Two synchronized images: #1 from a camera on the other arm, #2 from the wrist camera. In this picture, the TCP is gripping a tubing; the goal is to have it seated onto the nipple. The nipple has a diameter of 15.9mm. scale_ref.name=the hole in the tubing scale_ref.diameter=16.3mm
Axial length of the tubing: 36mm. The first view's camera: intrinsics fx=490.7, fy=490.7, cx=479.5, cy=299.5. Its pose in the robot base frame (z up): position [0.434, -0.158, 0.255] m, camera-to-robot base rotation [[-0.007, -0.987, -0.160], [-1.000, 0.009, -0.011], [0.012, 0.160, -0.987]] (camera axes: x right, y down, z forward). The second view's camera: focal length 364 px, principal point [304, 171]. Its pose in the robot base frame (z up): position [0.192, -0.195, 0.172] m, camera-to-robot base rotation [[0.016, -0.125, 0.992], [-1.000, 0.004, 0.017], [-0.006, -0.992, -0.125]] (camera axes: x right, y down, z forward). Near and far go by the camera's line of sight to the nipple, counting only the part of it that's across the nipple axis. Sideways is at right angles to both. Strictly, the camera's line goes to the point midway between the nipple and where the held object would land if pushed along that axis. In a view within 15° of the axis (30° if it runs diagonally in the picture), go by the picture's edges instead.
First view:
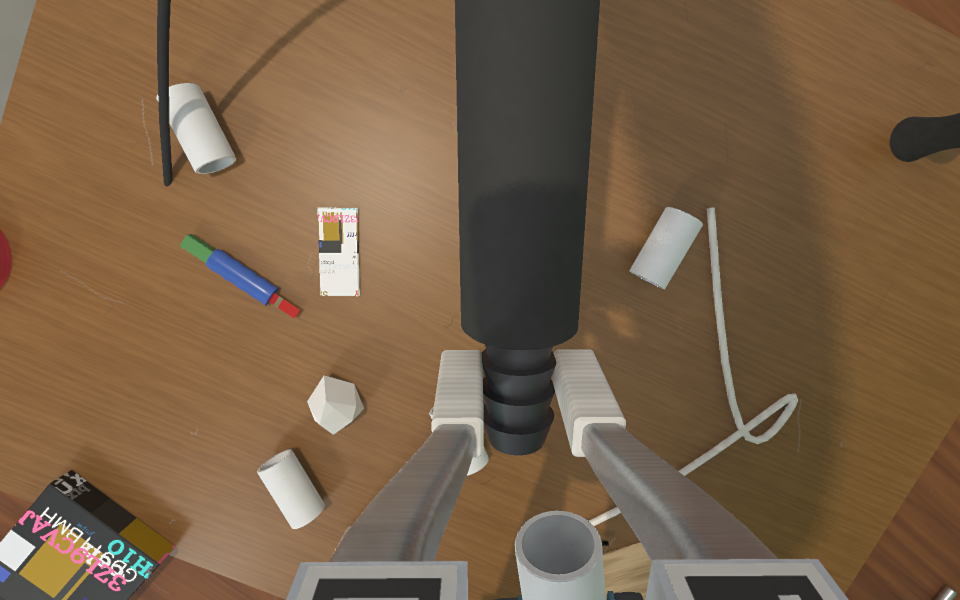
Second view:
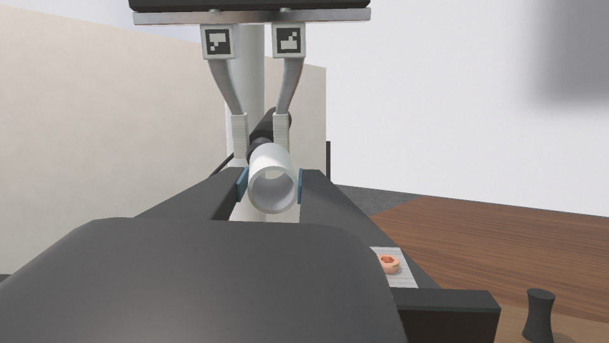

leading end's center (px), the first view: [557, 542]
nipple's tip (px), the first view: [516, 437]
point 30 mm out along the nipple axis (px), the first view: [514, 544]
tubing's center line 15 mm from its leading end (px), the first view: [562, 590]
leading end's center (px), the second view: [270, 162]
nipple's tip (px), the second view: [258, 159]
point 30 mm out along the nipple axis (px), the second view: [249, 177]
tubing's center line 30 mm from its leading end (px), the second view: [272, 185]
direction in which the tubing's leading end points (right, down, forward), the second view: [-0.12, -0.31, 0.94]
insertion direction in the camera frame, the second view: [0.01, -0.30, 0.95]
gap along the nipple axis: 24.3 mm
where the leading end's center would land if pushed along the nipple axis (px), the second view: [275, 150]
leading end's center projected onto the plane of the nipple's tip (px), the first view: [563, 452]
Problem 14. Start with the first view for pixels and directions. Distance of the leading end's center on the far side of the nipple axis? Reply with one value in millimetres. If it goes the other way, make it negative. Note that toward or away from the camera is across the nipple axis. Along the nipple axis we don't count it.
-3.8
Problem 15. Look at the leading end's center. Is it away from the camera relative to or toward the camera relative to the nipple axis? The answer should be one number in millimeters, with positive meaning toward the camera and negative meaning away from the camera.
3.8
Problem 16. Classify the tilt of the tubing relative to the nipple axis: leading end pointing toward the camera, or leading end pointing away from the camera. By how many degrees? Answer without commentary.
toward, 2 deg
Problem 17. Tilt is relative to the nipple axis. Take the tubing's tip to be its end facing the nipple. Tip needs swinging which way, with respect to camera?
Away from the camera.
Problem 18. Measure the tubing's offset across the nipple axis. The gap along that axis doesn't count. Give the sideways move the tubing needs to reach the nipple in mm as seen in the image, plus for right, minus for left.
-10.0 mm
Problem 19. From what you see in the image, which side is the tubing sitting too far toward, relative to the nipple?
The right
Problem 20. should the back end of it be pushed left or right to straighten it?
left
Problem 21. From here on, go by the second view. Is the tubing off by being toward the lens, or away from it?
Toward the lens, 8.7 mm.
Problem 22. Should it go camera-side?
No.
